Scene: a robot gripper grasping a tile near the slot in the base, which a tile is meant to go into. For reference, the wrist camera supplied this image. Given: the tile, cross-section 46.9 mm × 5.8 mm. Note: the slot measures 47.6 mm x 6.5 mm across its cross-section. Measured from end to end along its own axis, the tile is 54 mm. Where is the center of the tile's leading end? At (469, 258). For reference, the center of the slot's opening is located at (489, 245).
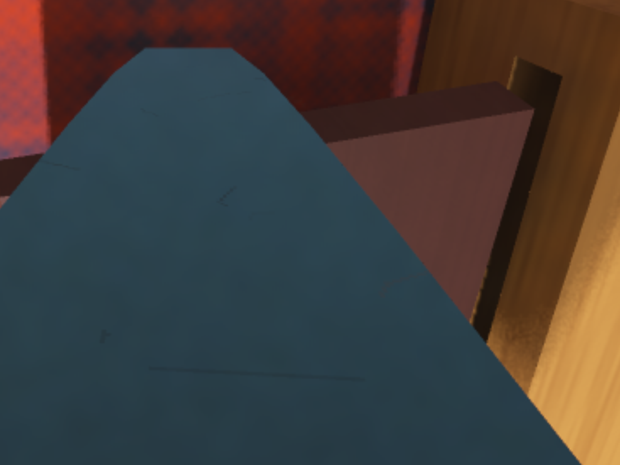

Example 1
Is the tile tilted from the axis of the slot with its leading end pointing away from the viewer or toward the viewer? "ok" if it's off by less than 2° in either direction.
Toward
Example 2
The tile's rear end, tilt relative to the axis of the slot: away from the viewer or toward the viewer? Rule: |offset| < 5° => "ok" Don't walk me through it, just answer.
Away
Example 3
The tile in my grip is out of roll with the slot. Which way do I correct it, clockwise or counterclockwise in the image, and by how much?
Counterclockwise, by 7°.
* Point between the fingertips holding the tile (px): (186, 277)
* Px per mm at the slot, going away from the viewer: 5.9
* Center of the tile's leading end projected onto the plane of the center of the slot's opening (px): (495, 254)
